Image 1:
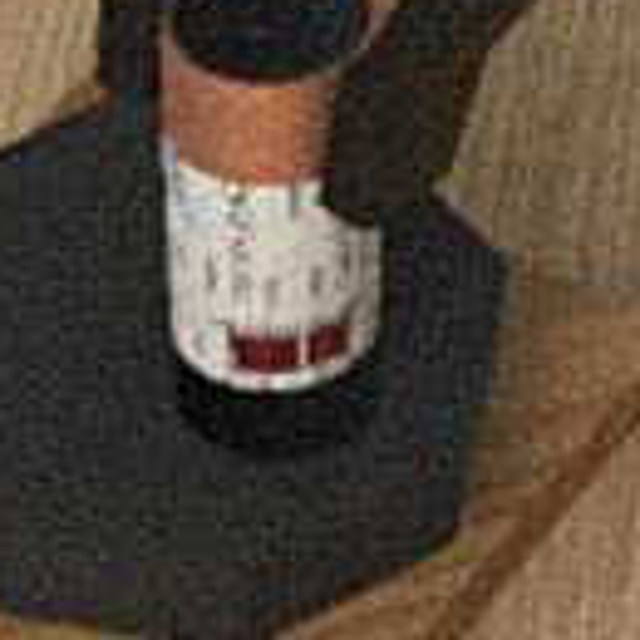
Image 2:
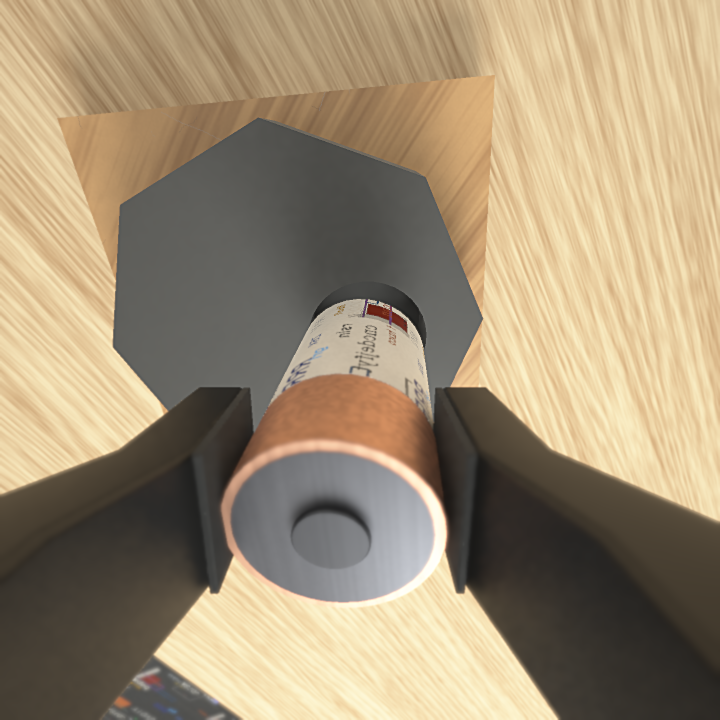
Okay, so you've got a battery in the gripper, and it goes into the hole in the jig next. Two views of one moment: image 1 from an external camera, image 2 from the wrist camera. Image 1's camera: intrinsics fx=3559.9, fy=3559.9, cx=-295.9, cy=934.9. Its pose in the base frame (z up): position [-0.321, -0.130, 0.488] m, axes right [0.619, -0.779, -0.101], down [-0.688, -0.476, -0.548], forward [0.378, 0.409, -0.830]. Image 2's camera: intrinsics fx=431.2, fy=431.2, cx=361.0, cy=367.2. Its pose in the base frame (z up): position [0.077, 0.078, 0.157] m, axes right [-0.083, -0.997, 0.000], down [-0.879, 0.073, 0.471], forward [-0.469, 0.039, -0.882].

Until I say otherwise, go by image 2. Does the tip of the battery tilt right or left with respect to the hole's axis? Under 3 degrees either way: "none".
right
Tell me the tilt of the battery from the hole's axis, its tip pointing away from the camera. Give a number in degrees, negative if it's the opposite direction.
2
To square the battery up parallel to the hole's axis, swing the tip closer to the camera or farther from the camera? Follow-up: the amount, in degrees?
closer, 2 degrees
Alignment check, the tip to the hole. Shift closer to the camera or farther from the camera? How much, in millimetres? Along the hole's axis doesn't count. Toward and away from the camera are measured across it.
farther, 0.5 mm
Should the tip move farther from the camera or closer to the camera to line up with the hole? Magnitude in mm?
farther, 0.5 mm
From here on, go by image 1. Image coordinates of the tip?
x=274, y=319
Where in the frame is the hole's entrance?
x=277, y=380
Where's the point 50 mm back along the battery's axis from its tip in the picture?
x=271, y=74
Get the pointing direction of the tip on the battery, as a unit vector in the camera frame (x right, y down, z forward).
[0.13, 0.61, 0.78]
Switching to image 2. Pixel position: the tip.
x=362, y=357
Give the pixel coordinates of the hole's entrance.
x=367, y=339
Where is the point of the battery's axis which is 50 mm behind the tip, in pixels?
x=340, y=483
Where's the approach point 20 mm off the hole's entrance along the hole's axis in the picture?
x=368, y=371
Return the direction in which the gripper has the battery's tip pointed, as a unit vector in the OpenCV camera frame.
[0.08, -0.44, 0.89]
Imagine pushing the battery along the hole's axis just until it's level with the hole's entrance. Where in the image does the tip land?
x=362, y=337
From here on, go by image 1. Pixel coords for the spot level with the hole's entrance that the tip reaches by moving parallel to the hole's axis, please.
x=271, y=374
